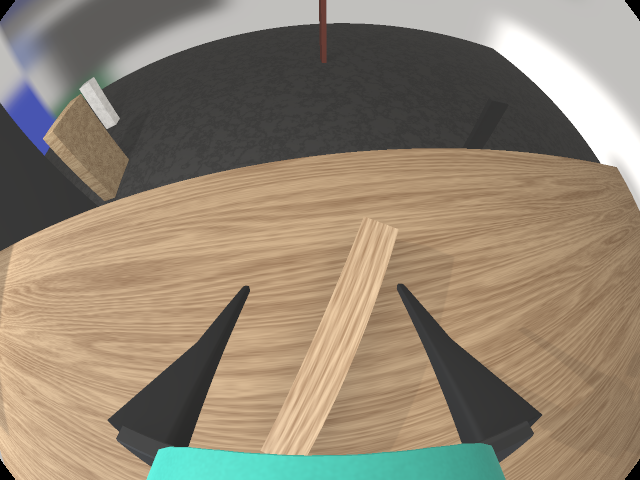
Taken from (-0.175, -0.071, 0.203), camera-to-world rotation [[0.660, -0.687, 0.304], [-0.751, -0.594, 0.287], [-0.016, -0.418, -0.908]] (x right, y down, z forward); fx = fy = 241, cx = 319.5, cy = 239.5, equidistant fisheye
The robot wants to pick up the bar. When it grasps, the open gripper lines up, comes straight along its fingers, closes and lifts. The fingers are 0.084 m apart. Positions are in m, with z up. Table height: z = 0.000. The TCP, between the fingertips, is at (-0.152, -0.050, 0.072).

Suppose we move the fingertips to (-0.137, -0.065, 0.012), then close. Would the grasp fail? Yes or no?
No

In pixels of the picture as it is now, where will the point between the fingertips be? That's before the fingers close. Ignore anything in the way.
(349, 303)

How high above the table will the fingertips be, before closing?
0.012 m

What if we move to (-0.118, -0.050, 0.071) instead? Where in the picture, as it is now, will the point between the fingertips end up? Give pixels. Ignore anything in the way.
(360, 246)

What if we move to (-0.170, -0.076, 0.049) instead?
(335, 343)
